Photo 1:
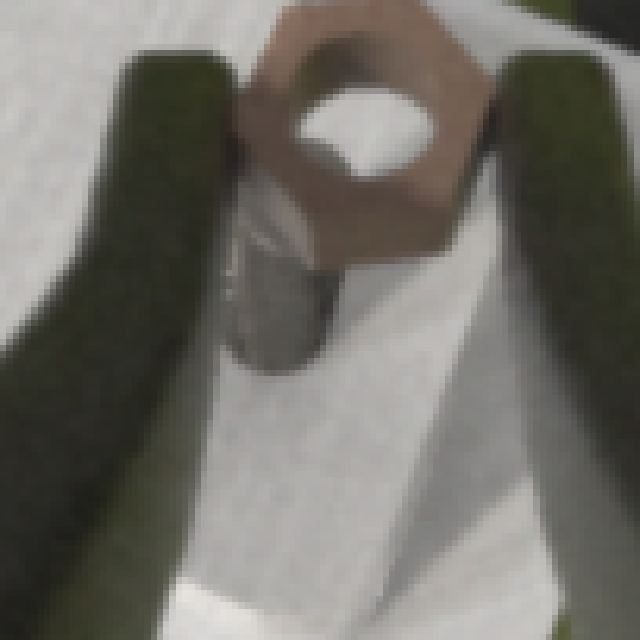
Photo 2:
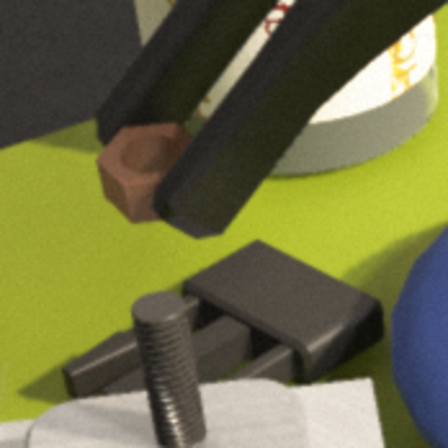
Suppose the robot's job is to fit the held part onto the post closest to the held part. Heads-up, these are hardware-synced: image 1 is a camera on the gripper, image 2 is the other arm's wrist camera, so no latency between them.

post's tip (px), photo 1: [299, 193]
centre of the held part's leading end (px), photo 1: [367, 158]
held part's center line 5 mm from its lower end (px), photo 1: [362, 103]
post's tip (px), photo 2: [157, 305]
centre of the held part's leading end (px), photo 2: [158, 193]
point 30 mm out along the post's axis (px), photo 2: [109, 45]
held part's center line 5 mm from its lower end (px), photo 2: [150, 154]
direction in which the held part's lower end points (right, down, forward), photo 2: [0.02, 0.65, 0.76]
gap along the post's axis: 11.7 mm
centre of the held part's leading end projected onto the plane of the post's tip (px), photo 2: [174, 288]
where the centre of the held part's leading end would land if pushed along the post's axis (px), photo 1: [342, 257]

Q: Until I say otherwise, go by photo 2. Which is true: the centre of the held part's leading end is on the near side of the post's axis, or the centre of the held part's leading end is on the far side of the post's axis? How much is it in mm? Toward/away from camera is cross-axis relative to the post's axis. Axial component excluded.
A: far side, 2.8 mm

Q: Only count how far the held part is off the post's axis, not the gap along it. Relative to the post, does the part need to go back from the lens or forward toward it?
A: Forward toward the lens, 2.8 mm.

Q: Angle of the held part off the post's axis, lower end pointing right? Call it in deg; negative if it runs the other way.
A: 1.0

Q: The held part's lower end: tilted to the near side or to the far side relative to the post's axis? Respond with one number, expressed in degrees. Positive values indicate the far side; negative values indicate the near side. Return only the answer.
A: 8.1

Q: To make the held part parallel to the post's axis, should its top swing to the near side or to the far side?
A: far side

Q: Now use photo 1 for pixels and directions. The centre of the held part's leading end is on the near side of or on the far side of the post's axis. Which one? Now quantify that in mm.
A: near side, 2.5 mm
